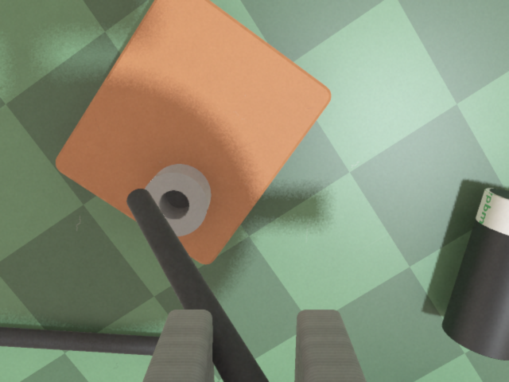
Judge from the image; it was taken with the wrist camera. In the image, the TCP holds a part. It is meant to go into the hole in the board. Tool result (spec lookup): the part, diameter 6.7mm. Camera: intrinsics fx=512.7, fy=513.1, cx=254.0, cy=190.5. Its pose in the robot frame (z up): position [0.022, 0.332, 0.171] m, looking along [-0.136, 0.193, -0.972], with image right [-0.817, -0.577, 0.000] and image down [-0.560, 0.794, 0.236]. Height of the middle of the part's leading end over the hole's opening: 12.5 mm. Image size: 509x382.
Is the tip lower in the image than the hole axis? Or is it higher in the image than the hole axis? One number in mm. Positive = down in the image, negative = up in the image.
-5.0
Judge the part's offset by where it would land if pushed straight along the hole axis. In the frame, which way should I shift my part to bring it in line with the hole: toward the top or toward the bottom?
bottom
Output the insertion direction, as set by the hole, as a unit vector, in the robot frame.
[0.00, 0.00, -1.00]
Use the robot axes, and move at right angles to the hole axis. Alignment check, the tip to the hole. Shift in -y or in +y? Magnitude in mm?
-y, 0.2 mm
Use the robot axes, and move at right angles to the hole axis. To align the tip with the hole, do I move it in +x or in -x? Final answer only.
-x
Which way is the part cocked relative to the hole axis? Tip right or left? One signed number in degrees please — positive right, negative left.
-27
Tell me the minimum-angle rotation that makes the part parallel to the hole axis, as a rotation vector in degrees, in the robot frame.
[-2, 32, 0]
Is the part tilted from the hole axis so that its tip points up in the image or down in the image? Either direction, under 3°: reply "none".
up
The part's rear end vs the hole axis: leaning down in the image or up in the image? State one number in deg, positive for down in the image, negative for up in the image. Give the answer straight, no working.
16
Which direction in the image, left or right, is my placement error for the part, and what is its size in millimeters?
Left, 7.5 mm
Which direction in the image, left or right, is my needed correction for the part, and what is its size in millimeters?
Right, 7.5 mm
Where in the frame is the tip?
(138, 199)
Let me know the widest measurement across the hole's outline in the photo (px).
30 px
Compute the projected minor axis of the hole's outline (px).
29 px
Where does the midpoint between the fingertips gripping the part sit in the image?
(254, 350)
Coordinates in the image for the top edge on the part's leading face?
(139, 188)
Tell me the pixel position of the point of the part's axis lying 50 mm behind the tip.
(210, 320)
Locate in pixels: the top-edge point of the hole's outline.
(173, 190)
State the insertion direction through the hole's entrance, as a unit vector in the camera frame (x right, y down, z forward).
[0.00, -0.24, 0.97]
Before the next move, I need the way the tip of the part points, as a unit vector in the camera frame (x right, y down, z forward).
[-0.45, -0.46, 0.76]
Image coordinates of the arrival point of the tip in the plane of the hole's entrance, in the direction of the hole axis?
(148, 188)
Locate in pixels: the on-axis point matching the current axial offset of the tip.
(167, 217)
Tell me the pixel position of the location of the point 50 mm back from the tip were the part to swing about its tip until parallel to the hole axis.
(76, 271)
